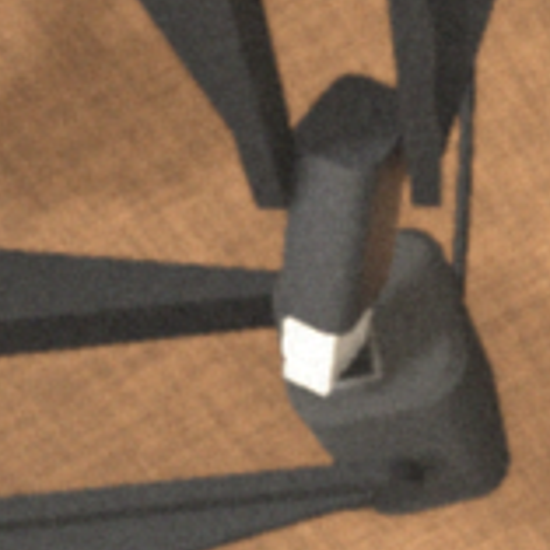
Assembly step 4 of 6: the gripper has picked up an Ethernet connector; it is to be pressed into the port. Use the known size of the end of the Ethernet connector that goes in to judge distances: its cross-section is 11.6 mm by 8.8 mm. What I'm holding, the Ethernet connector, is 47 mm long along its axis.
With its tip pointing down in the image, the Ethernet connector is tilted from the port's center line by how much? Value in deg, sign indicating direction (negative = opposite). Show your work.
Tip at (325, 358)
30 mm back along its center line: (343, 215)
If it were straight, that would be at (267, 270)
The difference has a component of 58.4 px up in the image
At about 7.04 px/mm, that's 58.4 / 7.04 = 8.3 mm
Its tail end leans asin(8.3 / 30) = 16° that way, so its tip points down in the image
Final answer: +16
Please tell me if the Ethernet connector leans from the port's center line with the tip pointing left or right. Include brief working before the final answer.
Tip at (325, 358)
30 mm back along its center line: (343, 215)
If it were straight, that would be at (267, 270)
The difference has a component of 68.7 px right
At about 7.64 px/mm, that's 68.7 / 7.64 = 9.0 mm
Its tail end leans asin(9.0 / 30) = 17° that way, so its tip points left
Final answer: left
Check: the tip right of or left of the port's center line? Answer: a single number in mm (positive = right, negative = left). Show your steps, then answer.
Tip at (325, 358), port at (346, 342)
Gap along the axis ≈ 6.6 mm
Pushed straight in, it lands at (336, 375)
Its miss has a component of 8.5 px left
Scale that way ≈ 6.62 px/mm
Offset = 8.5 / 6.62 = 1.3 mm
Final answer: -1.3
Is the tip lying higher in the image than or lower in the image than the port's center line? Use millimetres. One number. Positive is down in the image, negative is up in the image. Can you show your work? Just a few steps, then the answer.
Tip at (325, 358), port at (346, 342)
Gap along the axis ≈ 6.6 mm
Pushed straight in, it lands at (336, 375)
Its miss has a component of 32.0 px down in the image
Scale that way ≈ 6.3 px/mm
Offset = 32.0 / 6.3 = 5.1 mm
Final answer: +5.1
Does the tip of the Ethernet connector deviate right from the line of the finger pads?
no
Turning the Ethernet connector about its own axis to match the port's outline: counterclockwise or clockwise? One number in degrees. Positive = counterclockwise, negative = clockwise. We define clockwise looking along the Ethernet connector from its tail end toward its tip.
+36
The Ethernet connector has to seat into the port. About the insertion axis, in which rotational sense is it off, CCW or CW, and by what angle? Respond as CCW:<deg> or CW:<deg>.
CW:36
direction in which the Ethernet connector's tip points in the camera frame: [-0.15, 0.65, 0.74]
